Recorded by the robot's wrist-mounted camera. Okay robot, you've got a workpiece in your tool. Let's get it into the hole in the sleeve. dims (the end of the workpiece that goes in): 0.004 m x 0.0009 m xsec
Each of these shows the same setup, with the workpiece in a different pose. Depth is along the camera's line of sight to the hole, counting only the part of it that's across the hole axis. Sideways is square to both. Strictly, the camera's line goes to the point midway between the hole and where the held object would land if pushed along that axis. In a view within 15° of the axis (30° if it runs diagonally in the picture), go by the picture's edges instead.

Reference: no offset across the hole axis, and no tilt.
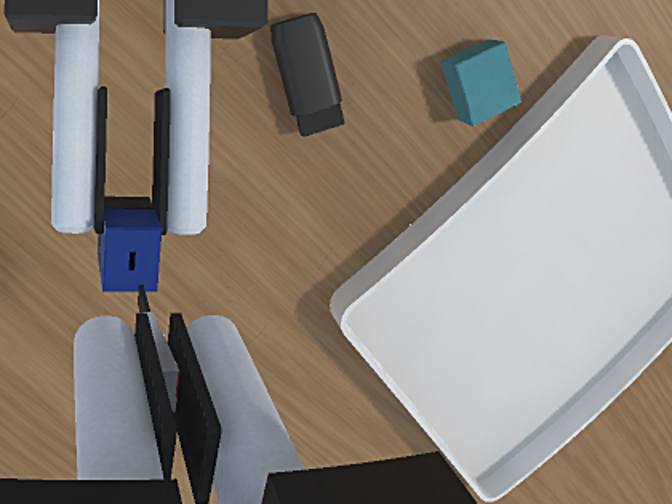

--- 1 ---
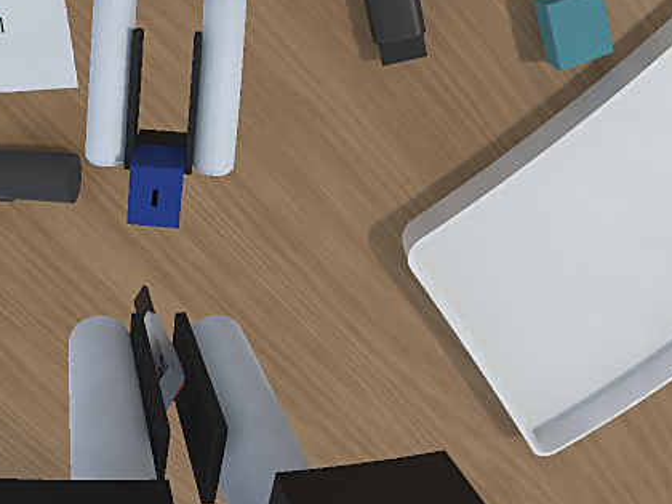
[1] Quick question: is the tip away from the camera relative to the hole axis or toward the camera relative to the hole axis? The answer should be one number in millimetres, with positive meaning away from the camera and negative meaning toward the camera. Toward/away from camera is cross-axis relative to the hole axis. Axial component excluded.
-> 5.8
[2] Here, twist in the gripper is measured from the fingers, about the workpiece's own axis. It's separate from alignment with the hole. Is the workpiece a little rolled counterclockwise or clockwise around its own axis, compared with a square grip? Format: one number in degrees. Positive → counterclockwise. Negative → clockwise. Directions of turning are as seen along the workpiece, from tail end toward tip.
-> -26
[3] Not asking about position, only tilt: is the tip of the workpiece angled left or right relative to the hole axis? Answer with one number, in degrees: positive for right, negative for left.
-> -10
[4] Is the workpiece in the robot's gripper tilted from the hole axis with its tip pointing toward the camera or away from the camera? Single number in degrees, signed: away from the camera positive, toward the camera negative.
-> 11
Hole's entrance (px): (154, 198)
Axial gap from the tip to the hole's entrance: 29.5 mm

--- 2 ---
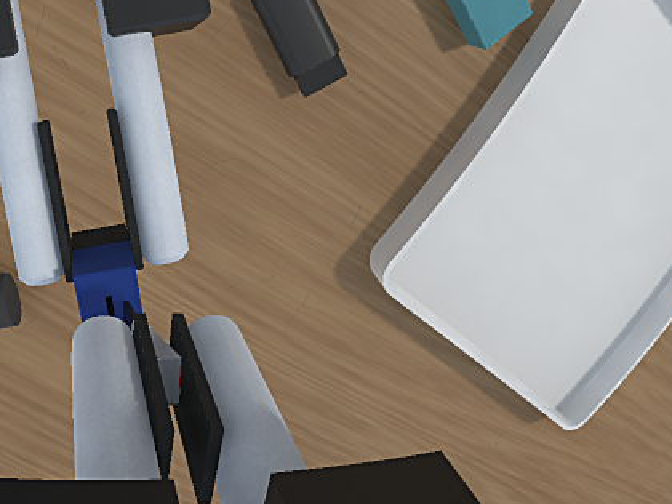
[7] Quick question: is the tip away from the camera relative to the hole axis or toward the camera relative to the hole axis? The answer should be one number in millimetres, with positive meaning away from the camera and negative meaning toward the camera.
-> 1.1
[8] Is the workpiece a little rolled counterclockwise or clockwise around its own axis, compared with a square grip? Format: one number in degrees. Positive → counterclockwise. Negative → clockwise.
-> 0
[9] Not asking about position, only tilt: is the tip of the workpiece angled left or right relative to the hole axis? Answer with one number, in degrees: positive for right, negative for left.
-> -7
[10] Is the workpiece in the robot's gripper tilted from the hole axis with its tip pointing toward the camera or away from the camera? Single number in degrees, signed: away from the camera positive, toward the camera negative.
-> 9
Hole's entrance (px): (110, 306)
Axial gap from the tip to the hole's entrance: 0.5 mm

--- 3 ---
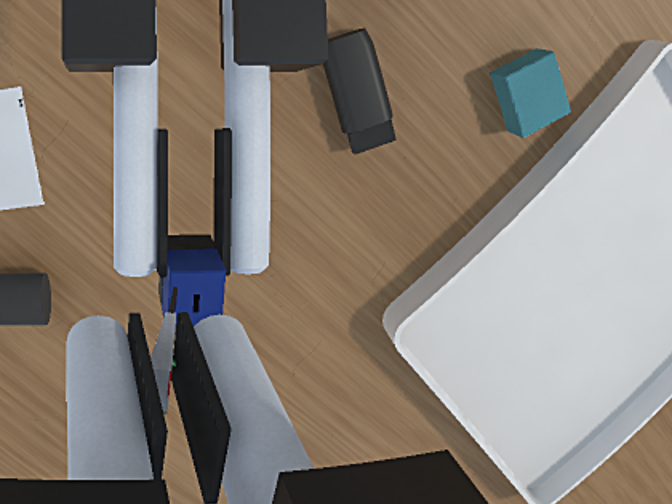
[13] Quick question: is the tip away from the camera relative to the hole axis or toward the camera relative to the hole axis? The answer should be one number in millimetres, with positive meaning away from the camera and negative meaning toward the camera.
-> -9.3
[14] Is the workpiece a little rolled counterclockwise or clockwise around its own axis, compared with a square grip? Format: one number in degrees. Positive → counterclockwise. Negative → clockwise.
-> 0
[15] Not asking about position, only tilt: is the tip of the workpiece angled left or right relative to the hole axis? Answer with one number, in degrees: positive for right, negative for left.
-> 10
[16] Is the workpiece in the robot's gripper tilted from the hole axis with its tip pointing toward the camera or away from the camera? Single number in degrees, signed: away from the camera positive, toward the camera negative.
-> 4
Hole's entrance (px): (196, 303)
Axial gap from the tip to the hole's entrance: 12.1 mm

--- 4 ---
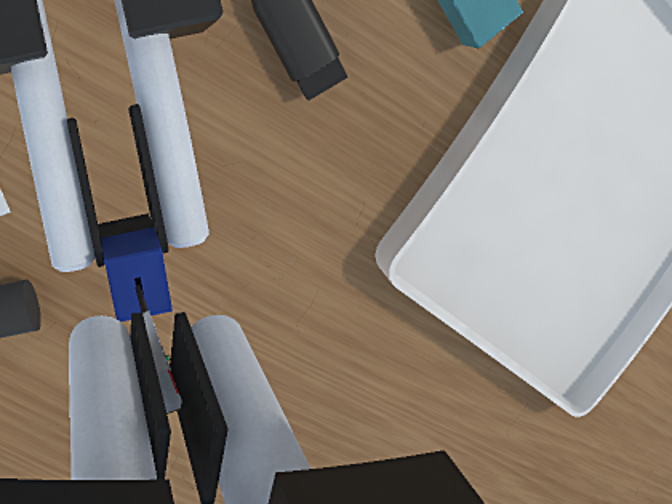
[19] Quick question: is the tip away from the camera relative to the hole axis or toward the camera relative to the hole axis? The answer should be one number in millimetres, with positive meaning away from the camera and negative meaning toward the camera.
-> -3.6
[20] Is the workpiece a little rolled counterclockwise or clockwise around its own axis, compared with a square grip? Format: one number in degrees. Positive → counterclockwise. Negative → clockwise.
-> 23
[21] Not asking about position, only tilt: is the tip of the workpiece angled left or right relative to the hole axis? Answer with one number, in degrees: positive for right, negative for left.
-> 0
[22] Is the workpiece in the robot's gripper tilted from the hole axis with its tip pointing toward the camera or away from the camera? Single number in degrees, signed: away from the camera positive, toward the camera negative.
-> 0
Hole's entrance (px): (139, 286)
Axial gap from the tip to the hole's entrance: 10.4 mm

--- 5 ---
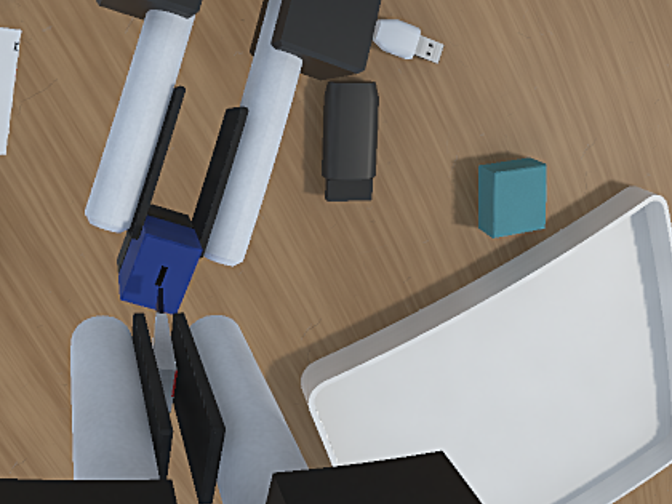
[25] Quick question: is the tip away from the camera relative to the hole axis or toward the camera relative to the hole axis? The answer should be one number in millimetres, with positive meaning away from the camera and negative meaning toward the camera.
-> 2.1
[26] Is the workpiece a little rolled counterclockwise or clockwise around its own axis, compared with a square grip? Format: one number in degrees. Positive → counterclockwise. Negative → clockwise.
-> -2
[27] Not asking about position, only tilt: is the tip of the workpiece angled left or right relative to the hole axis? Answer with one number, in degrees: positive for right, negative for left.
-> 4
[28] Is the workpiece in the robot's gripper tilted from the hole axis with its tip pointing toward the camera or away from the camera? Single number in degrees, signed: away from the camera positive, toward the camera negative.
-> 2
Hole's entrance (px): (161, 276)
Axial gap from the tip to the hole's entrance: 4.5 mm

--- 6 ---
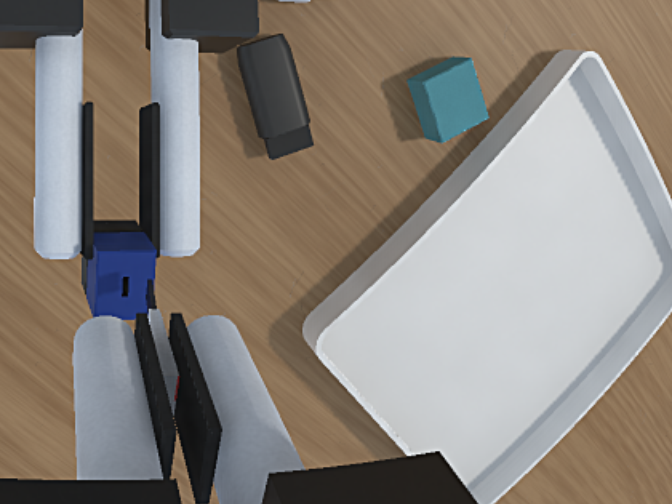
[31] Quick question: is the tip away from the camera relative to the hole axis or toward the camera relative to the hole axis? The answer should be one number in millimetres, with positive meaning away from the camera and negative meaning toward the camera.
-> -0.2
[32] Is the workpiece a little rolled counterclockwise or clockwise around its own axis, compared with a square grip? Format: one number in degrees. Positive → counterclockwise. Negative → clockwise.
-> -1
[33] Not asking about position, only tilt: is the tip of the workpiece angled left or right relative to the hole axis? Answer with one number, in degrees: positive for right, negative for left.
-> 10
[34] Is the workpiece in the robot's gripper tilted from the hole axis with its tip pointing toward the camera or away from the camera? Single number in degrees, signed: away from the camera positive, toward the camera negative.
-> -2
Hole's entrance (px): (125, 286)
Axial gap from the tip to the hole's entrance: 6.3 mm

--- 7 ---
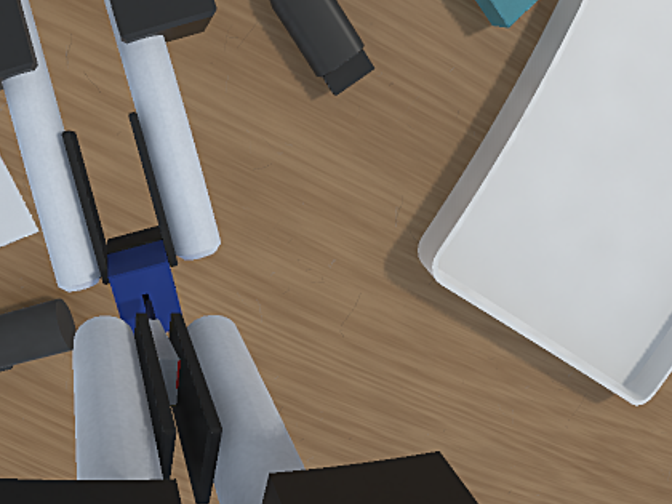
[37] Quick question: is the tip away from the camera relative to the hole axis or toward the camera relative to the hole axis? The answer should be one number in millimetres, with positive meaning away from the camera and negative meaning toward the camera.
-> 0.0
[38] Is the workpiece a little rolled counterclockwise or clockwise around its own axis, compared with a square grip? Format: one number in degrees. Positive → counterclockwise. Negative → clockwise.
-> 0
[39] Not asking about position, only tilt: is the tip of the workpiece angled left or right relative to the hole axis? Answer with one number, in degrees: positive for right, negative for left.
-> -2
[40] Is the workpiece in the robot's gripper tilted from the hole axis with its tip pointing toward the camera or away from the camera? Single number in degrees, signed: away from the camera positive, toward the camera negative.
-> 7
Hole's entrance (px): (147, 303)
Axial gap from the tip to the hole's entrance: 2.6 mm
